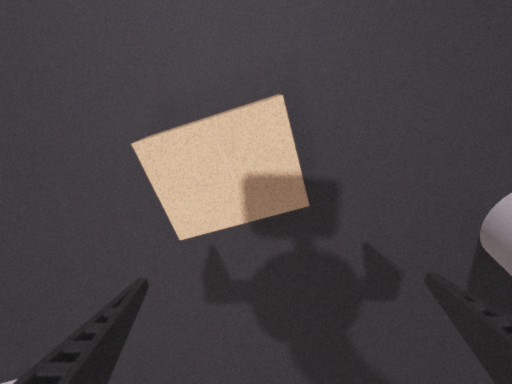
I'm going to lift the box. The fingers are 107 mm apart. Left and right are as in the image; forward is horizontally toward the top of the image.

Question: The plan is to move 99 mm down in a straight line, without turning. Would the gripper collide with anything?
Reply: Yes.
